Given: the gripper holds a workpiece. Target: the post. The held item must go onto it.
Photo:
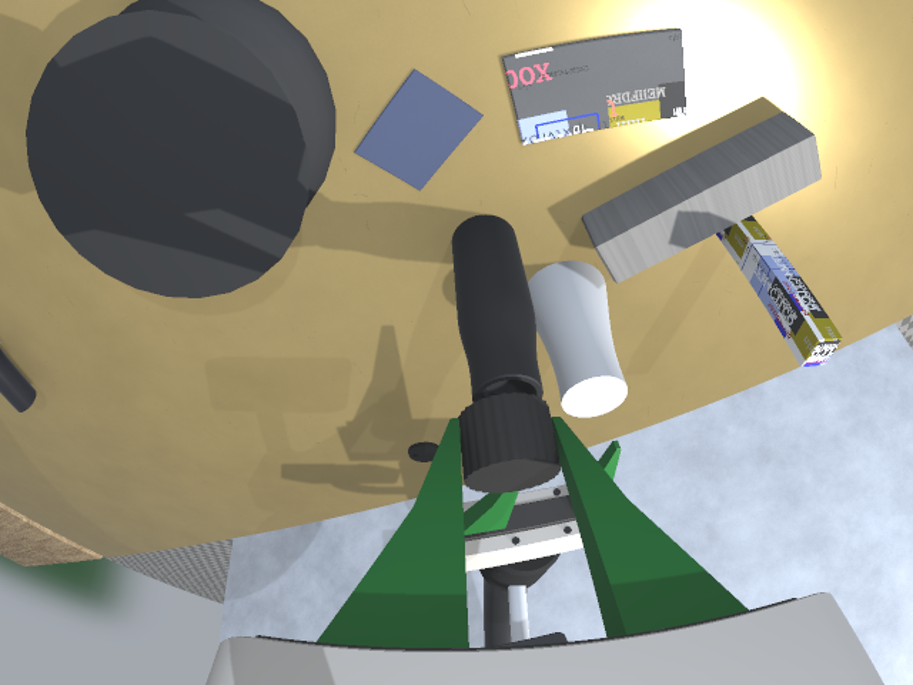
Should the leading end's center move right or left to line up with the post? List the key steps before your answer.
Leading end at (503,415), post at (508,398)
Gap along the axis ≈ 9.9 mm
Pushed straight on, it lands at (500,391)
Its miss has a component of 6.8 px left
Scale that way ≈ 2.93 px/mm
Offset = 6.8 / 2.93 = 2.3 mm
Answer: Right
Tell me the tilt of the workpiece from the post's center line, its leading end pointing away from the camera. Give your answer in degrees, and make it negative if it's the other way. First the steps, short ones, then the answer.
Leading end at (503,415)
20 mm back along its center line: (512,473)
If it were straight, that would be at (510,470)
The difference has a component of 3.8 px away from the camera
At about 1.48 px/mm, that's 3.8 / 1.48 = 2.6 mm
Its rear end leans asin(2.6 / 20) = 7° that way, so its leading end points towards the camera
Answer: -7
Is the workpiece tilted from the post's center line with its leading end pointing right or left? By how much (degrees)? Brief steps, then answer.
Leading end at (503,415)
20 mm back along its center line: (512,473)
If it were straight, that would be at (510,470)
The difference has a component of 1.5 px right
At about 3.28 px/mm, that's 1.5 / 3.28 = 0.5 mm
Its rear end leans asin(0.5 / 20) = 1° that way, so its leading end points left
Answer: 1° left
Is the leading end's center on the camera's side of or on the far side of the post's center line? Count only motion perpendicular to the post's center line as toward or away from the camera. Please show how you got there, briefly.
Leading end at (503,415), post at (508,398)
Gap along the axis ≈ 9.9 mm
Pushed straight on, it lands at (500,391)
Its miss has a component of 7.5 px towards the camera
Scale that way ≈ 1.73 px/mm
Offset = 7.5 / 1.73 = 4.3 mm
Answer: Camera's side
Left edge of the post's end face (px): (474,402)
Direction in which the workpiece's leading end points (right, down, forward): [-0.09, -0.82, 0.57]
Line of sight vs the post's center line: 54°
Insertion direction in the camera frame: [-0.04, -0.74, 0.67]
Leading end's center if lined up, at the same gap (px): (511,422)
